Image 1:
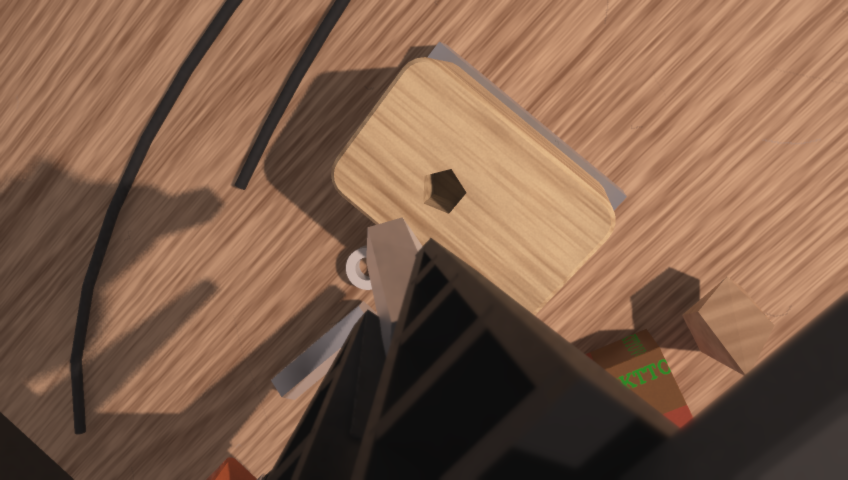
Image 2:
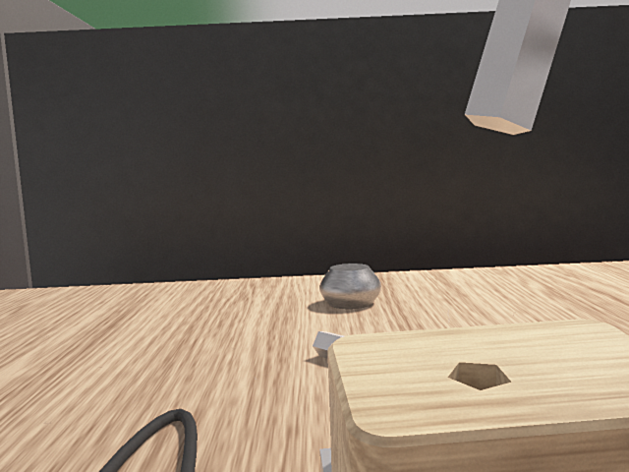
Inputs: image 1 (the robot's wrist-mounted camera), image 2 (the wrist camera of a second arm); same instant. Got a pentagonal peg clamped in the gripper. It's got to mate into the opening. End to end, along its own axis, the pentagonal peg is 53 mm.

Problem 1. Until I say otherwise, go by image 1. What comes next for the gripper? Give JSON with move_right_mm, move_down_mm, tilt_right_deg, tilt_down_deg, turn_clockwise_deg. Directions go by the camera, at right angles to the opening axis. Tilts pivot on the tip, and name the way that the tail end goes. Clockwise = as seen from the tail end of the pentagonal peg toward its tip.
{"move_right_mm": 2.1, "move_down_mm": -3.6, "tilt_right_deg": -20, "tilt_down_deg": -5, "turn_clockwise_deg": -1}
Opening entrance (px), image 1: (442, 191)
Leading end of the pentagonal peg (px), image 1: (391, 244)
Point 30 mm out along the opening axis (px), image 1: (425, 207)
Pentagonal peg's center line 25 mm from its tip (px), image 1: (404, 283)
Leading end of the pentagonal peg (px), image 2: (496, 124)
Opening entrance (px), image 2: (478, 374)
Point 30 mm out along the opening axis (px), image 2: (482, 261)
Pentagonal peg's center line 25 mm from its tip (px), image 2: (529, 14)
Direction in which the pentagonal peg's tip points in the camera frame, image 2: [-0.28, 0.96, 0.05]
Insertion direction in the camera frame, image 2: [0.04, 0.97, 0.23]
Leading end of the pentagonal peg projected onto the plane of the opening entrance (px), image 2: (487, 382)
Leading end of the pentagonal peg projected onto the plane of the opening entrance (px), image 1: (436, 201)
